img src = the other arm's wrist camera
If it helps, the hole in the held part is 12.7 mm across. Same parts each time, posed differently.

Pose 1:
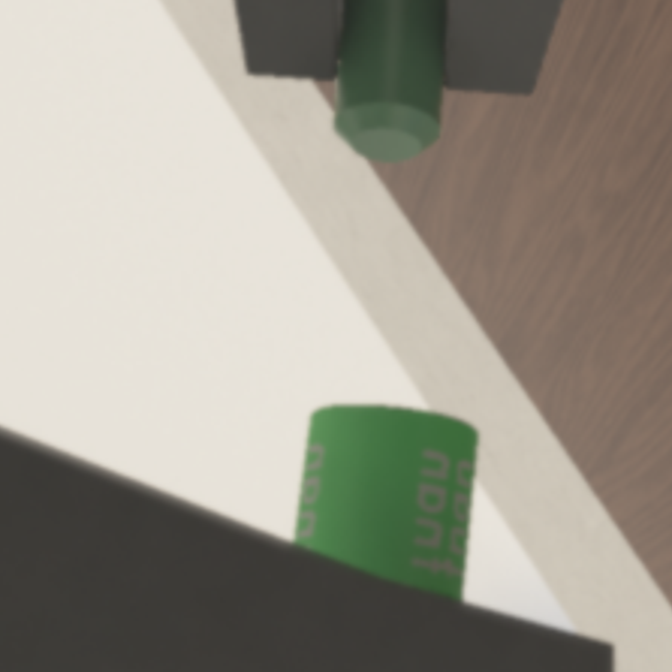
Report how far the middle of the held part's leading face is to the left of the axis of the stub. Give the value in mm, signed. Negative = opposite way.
-2.9
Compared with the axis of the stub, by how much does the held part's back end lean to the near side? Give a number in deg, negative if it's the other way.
-8
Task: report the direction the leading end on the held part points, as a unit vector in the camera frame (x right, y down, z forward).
[0.10, -0.91, 0.39]

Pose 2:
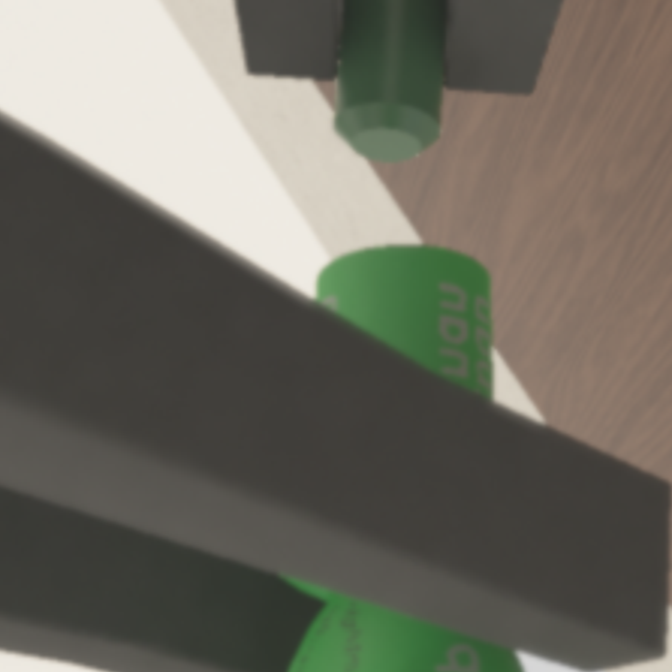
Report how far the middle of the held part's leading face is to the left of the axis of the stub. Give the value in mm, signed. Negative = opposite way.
-2.7
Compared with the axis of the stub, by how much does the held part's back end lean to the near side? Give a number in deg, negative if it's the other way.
-1
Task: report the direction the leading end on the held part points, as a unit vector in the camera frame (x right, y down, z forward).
[-0.03, -0.86, 0.50]

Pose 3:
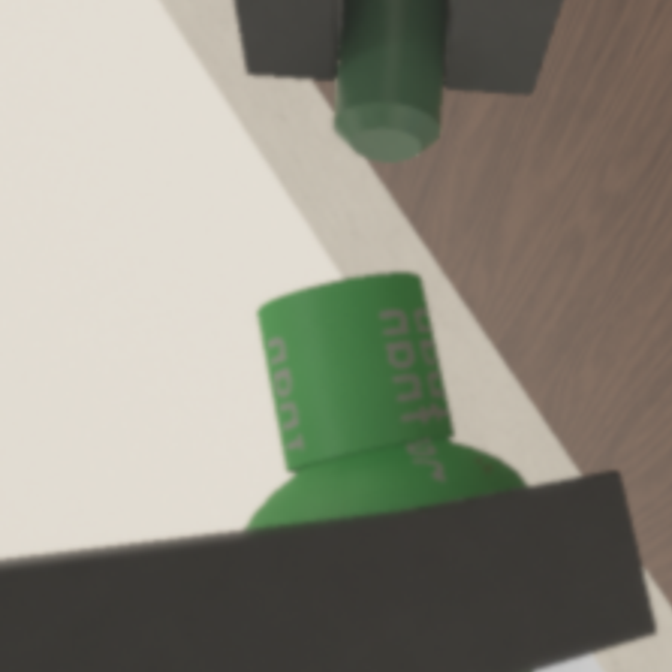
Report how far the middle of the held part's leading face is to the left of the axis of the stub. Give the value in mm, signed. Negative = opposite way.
+3.6
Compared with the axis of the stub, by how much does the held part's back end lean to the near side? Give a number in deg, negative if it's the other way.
-14
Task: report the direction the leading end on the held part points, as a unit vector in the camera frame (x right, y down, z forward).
[-0.21, -0.94, 0.26]

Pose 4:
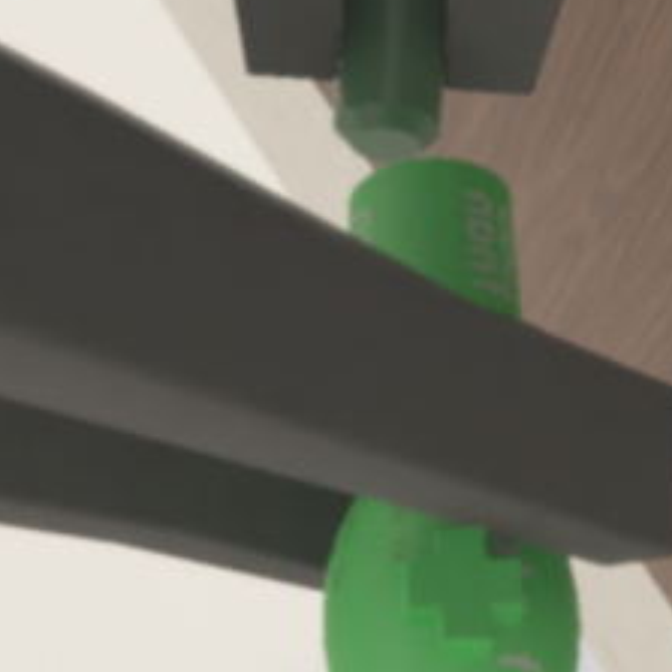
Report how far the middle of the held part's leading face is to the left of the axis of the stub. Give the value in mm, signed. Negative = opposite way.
-5.1
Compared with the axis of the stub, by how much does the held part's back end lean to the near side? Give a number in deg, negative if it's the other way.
+6
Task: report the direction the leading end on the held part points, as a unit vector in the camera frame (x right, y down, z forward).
[-0.06, -0.80, 0.60]

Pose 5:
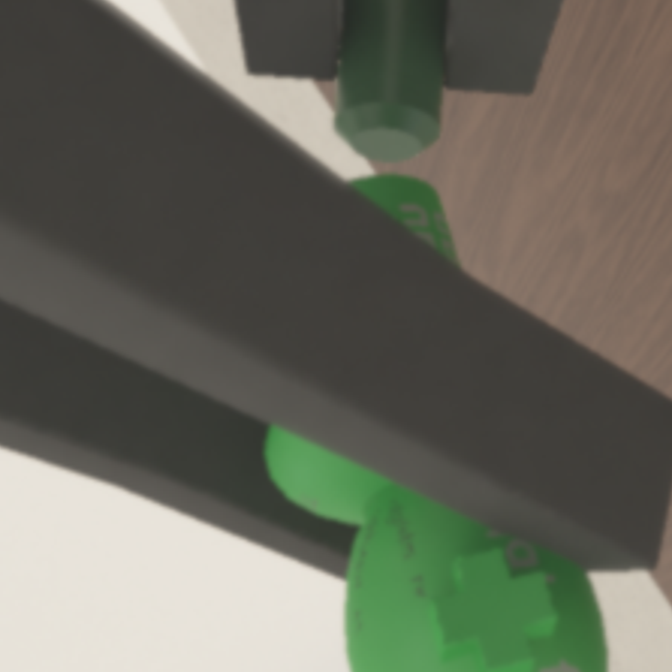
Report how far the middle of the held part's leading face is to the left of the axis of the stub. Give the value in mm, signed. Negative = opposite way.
+2.2
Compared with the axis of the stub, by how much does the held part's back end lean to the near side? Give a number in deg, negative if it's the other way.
+4
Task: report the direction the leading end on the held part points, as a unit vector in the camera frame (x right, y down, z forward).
[-0.27, -0.80, 0.54]

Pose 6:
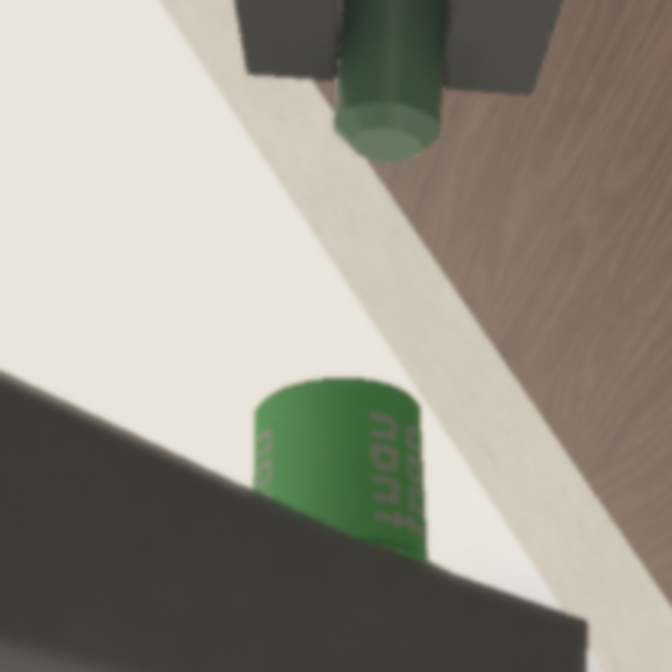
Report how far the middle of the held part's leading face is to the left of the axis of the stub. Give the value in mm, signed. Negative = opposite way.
+2.9
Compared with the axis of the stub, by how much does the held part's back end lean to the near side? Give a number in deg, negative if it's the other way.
+5
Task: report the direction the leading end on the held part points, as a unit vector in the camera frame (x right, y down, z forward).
[-0.06, -0.81, 0.58]

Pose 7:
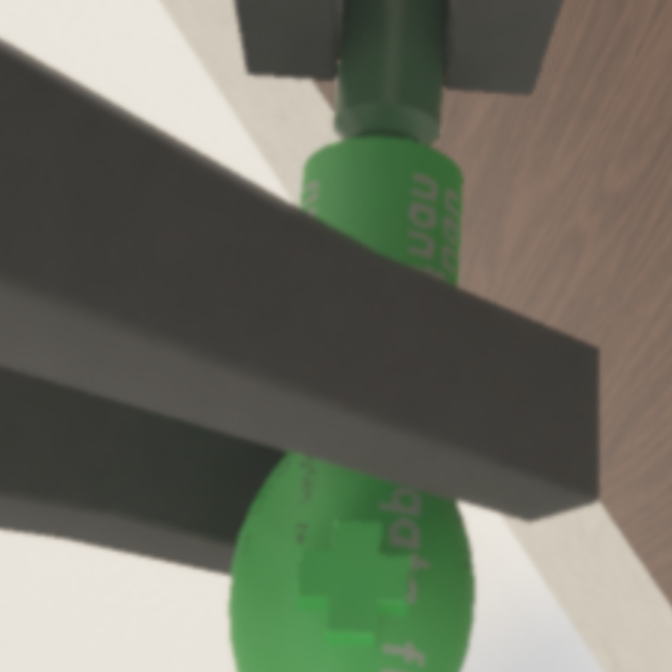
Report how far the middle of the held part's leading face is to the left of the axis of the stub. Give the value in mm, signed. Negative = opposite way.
0.0
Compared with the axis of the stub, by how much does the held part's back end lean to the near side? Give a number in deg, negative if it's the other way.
0
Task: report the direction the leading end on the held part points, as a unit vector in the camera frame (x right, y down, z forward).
[0.04, -0.86, 0.52]
